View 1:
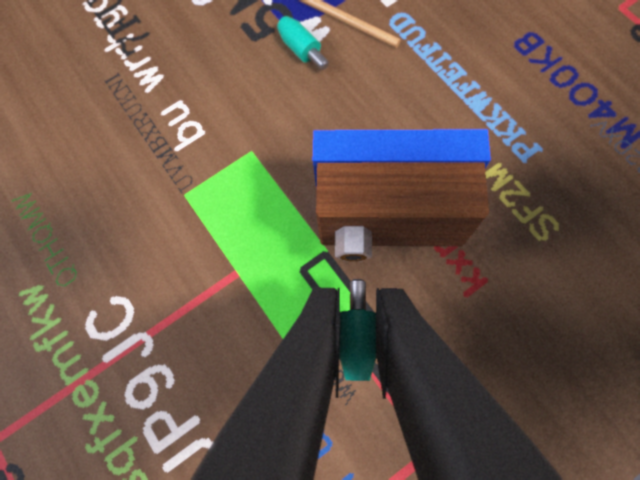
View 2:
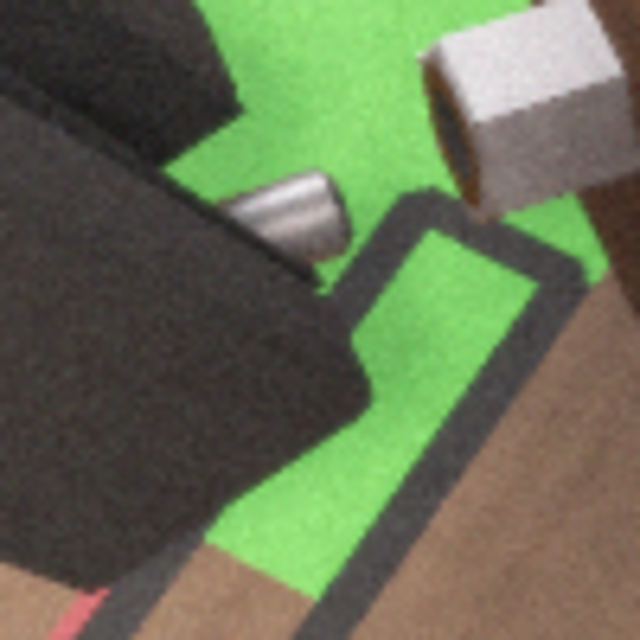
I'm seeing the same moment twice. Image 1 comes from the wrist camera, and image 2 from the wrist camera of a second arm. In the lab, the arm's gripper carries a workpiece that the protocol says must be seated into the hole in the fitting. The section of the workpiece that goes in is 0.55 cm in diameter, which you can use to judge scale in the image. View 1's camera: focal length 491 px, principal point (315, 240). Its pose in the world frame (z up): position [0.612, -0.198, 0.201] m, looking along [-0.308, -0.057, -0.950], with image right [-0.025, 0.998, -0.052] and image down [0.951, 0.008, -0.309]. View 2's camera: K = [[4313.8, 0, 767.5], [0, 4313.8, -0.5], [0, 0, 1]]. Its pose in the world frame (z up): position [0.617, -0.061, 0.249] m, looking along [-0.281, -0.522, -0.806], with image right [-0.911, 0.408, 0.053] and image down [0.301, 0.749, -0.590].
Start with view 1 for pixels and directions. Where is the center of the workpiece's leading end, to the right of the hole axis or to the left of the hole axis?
Right
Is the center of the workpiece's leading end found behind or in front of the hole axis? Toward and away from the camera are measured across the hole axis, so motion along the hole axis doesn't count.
Behind
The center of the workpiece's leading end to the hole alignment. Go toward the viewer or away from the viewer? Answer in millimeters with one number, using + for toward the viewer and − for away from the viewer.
1
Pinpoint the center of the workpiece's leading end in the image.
(357, 280)
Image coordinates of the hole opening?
(353, 257)
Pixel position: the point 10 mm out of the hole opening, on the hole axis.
(353, 286)
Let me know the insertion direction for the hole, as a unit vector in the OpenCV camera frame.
[0.02, -0.95, 0.31]
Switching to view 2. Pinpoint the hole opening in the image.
(452, 135)
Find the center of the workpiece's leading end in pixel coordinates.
(342, 206)
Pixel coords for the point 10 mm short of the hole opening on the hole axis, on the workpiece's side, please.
(292, 188)
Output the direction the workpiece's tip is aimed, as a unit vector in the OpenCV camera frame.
[0.91, -0.32, 0.25]
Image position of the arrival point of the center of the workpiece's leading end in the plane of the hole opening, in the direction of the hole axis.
(462, 166)
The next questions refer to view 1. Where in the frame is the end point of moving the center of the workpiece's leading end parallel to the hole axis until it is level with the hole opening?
(357, 258)
